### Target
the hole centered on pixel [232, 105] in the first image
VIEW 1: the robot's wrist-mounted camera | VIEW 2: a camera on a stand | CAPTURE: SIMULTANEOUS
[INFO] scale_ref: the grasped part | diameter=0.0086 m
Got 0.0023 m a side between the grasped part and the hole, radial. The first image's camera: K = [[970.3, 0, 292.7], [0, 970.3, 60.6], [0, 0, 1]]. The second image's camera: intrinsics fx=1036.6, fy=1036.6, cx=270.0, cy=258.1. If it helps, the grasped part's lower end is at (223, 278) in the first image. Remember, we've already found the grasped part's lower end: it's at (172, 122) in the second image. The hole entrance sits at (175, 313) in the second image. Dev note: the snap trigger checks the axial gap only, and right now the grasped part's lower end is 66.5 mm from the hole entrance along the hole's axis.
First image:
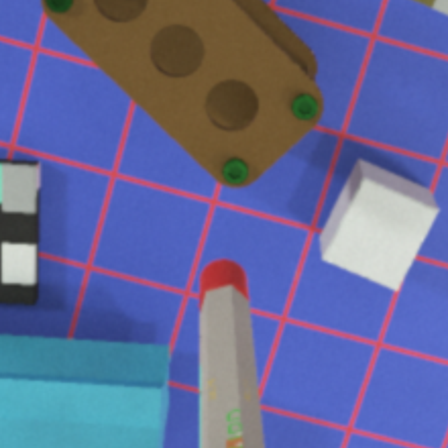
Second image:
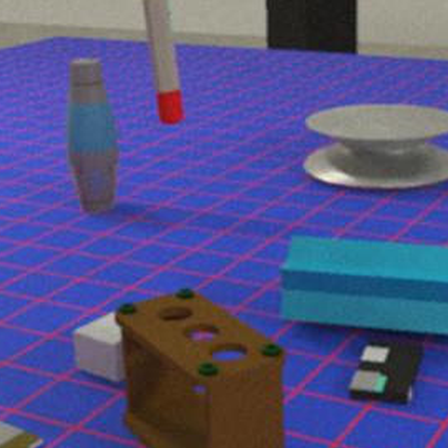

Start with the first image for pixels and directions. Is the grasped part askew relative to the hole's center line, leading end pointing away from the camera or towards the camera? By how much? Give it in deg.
away, 1°
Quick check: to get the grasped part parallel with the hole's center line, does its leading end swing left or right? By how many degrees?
right, 4°
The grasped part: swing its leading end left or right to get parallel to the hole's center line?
right
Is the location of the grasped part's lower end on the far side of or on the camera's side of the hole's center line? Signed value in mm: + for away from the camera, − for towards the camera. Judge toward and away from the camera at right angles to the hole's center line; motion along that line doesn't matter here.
14
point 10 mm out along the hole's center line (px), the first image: (229, 116)
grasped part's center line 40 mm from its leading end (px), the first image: (229, 400)
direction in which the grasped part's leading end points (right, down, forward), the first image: [-0.09, -0.21, 0.97]
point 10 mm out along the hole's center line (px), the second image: (173, 287)
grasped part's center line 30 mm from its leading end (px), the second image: (160, 35)
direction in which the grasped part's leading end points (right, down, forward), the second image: [0.10, 0.94, 0.34]
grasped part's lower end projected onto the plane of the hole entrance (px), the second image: (182, 297)
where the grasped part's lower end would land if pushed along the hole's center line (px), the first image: (238, 162)
